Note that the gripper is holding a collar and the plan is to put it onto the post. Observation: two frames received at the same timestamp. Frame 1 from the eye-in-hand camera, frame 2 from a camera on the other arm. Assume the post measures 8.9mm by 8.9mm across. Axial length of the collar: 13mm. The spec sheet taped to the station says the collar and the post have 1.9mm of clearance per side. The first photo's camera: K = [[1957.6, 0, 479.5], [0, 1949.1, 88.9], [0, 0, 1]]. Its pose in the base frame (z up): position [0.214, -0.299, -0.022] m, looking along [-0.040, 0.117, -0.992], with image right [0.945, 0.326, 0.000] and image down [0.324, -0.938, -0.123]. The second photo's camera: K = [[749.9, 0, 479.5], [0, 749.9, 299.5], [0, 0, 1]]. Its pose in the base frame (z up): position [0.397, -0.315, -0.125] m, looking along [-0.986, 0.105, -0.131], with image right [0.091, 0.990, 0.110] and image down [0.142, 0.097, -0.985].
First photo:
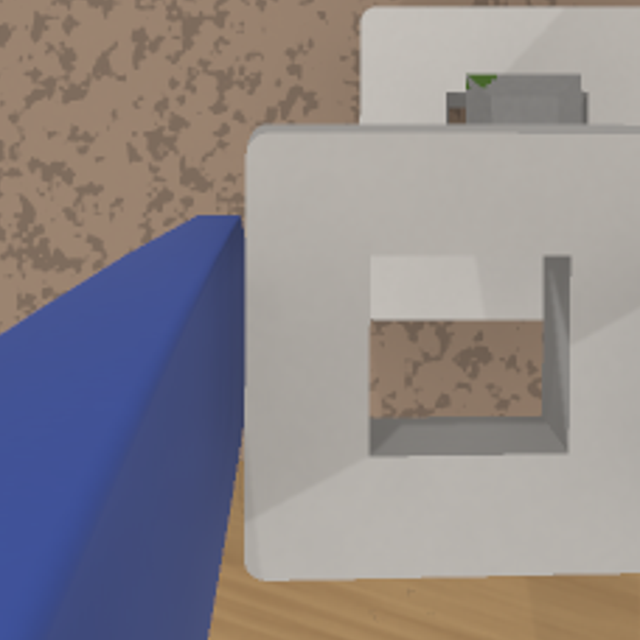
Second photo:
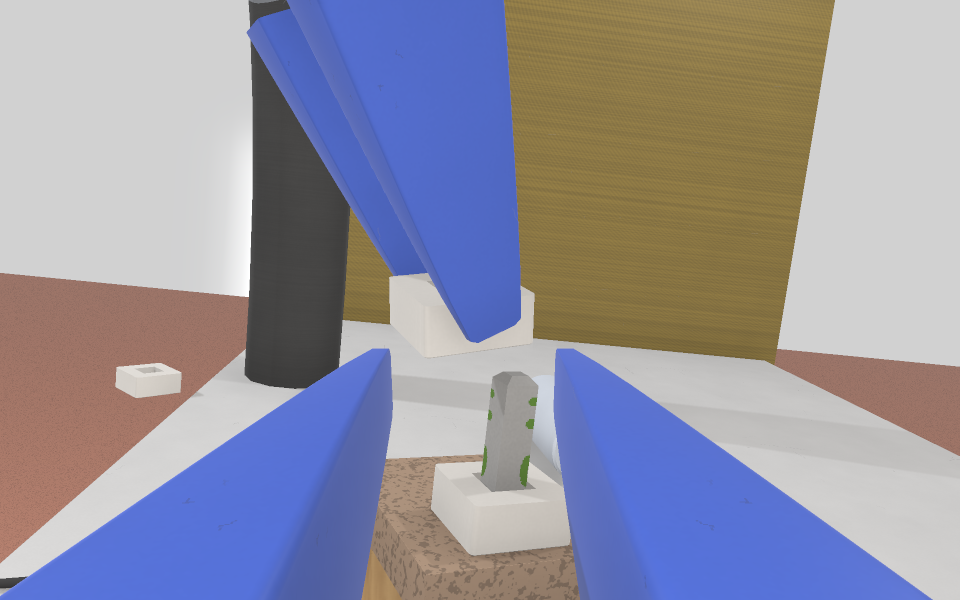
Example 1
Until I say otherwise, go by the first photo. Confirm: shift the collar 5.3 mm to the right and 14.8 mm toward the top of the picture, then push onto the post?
No. Swing the collar's upper end 6° to the left and 9° toward the top of the picture, pivoting on its leading end. Then make that move, and push it straight on.
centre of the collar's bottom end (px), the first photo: (452,326)
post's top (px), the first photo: (524,128)
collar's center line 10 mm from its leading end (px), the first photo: (466,349)
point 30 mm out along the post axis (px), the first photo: (535,77)
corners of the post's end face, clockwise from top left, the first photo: (491,96), (556,96), (556,160), (491,160)
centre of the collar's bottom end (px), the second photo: (459,333)
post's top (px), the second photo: (516,373)
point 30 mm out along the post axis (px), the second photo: (530,257)
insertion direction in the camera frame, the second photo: [-0.11, 0.99, 0.13]
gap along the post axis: 9.1 mm
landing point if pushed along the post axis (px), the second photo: (455,368)
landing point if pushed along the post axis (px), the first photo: (453,326)

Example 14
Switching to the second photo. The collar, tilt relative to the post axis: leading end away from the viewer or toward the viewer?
away
